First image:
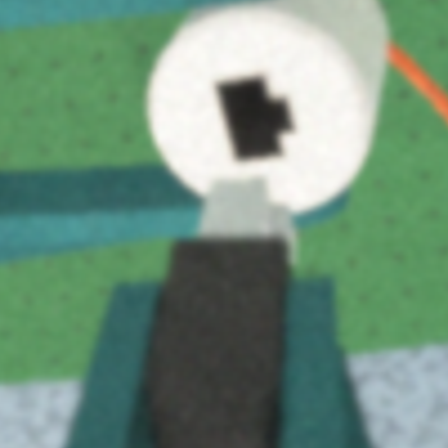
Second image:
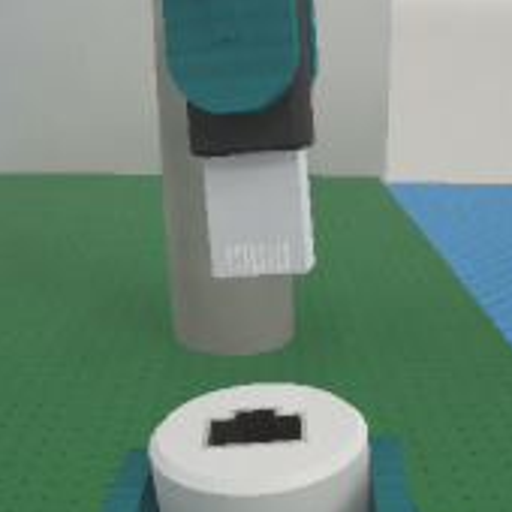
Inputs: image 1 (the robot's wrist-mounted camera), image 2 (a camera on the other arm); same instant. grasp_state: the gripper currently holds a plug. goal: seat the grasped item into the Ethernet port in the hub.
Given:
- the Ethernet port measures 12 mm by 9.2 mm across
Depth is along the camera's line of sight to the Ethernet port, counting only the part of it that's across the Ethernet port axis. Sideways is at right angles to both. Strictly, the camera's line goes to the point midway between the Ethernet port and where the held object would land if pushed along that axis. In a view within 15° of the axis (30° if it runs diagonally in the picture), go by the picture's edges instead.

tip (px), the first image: (242, 220)
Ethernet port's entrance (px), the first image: (249, 119)
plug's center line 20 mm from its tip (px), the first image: (232, 317)
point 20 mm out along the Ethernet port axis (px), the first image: (216, 195)
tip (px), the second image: (265, 272)
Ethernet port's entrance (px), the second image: (255, 430)
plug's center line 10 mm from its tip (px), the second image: (258, 191)
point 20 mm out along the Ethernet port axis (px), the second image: (239, 286)
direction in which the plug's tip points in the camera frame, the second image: [0.07, 0.99, 0.09]
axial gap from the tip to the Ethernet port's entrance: 20.8 mm
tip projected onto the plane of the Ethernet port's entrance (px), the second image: (278, 419)
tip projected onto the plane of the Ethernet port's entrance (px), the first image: (273, 139)
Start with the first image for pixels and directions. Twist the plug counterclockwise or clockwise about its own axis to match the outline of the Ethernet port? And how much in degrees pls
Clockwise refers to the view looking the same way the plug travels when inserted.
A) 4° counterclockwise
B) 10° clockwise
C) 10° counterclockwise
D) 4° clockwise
C
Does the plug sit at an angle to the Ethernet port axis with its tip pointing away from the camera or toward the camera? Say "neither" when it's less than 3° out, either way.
away
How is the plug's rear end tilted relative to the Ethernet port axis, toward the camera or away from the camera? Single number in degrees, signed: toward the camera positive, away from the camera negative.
5
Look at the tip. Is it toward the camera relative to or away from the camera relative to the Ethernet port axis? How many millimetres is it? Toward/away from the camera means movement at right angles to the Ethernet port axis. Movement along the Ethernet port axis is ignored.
away, 1.3 mm
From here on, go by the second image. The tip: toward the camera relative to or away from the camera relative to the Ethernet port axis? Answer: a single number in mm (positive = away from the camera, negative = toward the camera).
2.3
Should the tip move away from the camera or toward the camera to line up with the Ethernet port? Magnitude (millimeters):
toward, 2.3 mm
